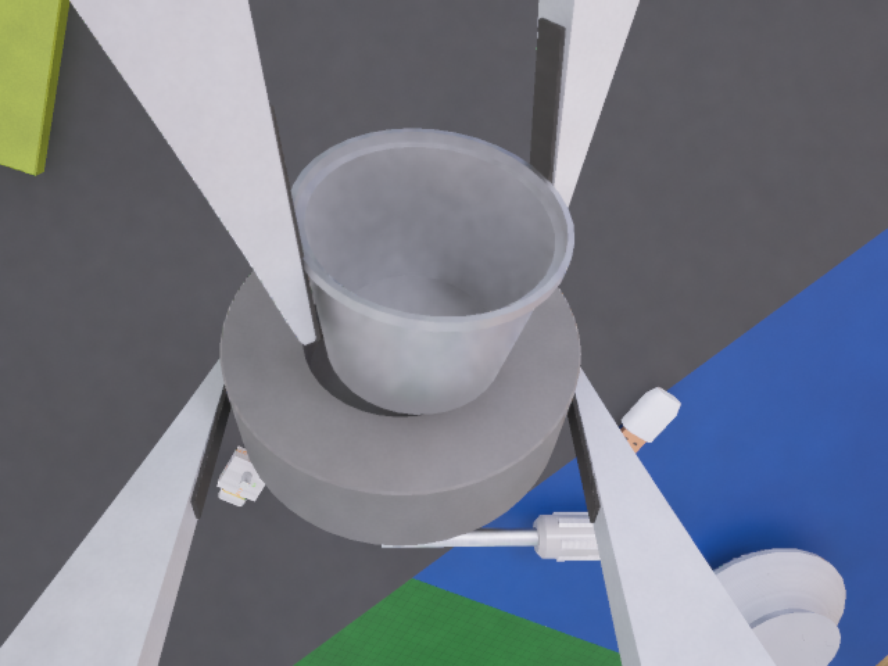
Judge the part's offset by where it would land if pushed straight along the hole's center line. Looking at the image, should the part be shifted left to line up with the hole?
Yes
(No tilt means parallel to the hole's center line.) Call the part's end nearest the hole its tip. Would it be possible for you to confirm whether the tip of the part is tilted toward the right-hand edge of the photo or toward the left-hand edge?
It is tilted toward the left-hand edge.
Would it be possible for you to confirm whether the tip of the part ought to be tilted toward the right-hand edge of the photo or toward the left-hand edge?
It ought to be tilted toward the right-hand edge.
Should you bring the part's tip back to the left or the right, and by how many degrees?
The right, 3°
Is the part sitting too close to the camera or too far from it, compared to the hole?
Too close
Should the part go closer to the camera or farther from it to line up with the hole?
Farther
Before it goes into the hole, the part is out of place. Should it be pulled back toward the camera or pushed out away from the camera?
Pushed out
